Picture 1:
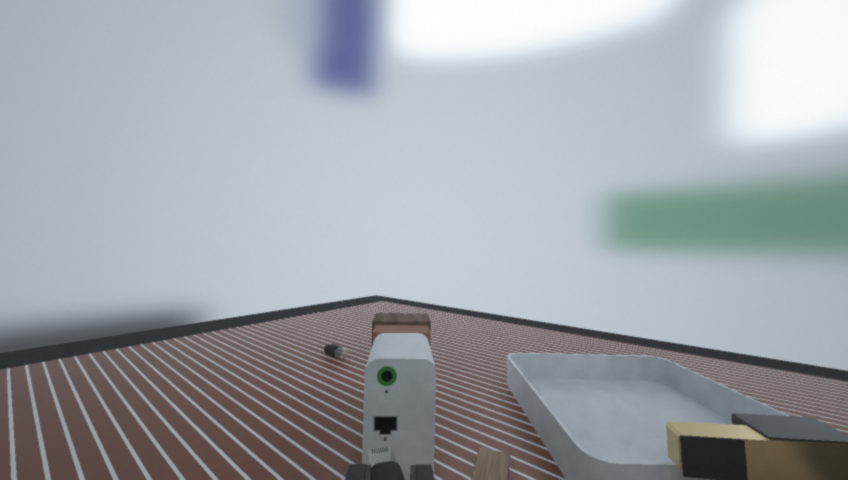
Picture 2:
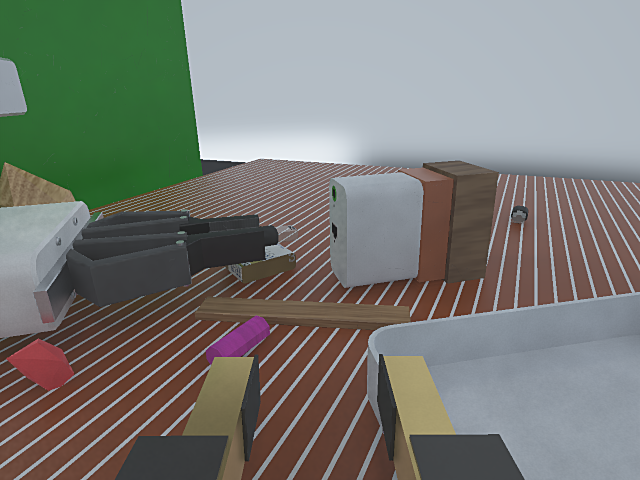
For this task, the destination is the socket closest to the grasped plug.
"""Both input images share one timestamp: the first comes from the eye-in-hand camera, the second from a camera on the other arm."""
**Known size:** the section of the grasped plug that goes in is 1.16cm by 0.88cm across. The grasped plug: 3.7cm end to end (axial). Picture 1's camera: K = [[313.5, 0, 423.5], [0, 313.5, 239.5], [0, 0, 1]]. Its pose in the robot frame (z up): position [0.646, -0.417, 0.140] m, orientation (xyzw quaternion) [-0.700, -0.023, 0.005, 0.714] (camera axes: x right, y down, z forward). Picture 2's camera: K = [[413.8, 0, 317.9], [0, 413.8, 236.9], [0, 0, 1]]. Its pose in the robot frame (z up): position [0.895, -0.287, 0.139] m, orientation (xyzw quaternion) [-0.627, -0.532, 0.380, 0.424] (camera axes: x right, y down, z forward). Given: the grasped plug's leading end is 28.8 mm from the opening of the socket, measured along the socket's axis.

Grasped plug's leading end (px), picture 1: (378, 454)
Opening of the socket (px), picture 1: (385, 423)
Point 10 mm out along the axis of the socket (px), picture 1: (384, 434)
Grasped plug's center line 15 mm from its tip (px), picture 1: (384, 475)
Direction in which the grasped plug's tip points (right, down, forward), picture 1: [-0.29, 0.05, 0.96]
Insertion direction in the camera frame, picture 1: [-0.07, 0.02, 1.00]
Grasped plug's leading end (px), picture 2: (294, 231)
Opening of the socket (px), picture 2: (334, 230)
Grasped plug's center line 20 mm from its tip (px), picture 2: (267, 235)
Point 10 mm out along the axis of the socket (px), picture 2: (321, 231)
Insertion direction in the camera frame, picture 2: [0.97, -0.11, 0.22]
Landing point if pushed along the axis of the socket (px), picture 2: (333, 227)
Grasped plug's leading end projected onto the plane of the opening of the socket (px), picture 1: (382, 421)
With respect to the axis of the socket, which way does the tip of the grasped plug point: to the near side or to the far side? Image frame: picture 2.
Far side
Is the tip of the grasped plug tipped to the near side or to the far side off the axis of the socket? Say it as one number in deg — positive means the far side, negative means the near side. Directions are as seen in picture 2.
13
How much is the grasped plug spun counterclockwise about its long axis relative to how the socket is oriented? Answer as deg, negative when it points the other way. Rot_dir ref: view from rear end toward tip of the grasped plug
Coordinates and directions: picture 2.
-2
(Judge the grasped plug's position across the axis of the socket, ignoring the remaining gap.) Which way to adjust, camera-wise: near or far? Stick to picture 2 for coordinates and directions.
Near.
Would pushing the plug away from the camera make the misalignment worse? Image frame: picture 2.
Yes
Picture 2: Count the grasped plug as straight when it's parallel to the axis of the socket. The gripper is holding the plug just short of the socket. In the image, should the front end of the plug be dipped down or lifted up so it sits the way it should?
down
